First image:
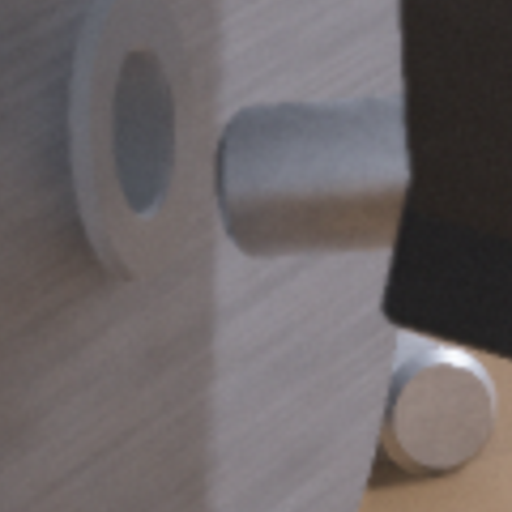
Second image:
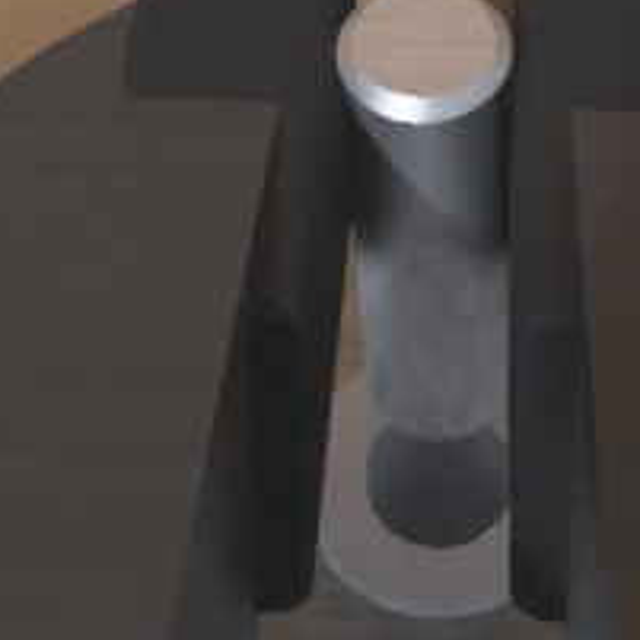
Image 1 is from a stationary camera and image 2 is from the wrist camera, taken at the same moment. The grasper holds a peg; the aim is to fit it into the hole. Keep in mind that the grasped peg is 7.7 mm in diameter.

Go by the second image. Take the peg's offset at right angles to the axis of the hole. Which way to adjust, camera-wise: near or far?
Near.
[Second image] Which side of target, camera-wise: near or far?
Far.
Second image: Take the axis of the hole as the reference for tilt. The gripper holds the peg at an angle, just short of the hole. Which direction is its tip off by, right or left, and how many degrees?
Right, 2 degrees
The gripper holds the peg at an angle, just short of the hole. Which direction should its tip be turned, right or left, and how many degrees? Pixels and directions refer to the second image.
Left, 2 degrees
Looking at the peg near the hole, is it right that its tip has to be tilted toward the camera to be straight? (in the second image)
Yes
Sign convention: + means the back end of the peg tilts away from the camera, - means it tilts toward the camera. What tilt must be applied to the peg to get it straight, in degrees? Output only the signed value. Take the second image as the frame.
+2
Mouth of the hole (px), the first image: (144, 131)
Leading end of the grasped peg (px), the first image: (236, 183)
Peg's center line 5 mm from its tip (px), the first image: (330, 176)
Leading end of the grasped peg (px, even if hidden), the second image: (439, 379)
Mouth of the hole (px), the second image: (439, 471)
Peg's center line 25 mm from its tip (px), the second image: (426, 105)
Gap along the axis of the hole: 4.6 mm
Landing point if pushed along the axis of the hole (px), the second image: (438, 422)
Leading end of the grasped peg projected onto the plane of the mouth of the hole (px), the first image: (150, 186)
